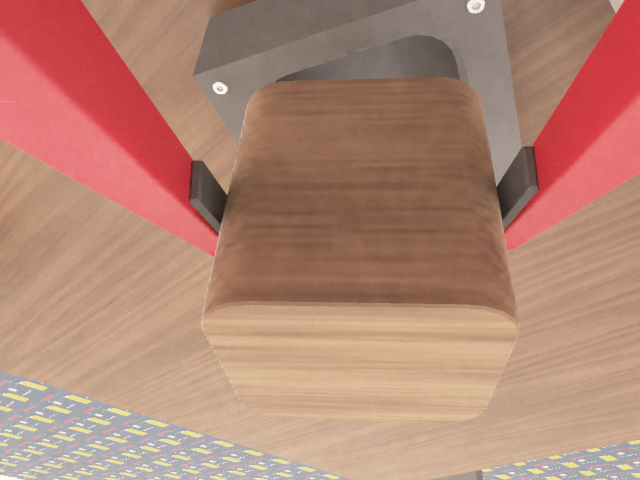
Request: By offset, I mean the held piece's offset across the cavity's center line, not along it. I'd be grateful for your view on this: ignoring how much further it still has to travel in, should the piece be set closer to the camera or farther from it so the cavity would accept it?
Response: farther
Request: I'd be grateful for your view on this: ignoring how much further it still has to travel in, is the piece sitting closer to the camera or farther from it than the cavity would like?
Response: closer
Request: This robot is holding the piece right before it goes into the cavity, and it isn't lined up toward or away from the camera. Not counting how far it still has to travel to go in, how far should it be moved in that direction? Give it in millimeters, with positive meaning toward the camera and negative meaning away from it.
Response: -14.7 mm
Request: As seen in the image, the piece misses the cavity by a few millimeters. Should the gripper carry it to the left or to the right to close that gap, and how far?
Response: To the right, 3.4 mm
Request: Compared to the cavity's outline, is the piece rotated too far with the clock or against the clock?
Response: with
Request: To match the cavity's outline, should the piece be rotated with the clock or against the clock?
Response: against
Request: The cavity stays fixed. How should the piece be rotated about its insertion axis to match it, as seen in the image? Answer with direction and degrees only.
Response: counterclockwise 17.2 degrees
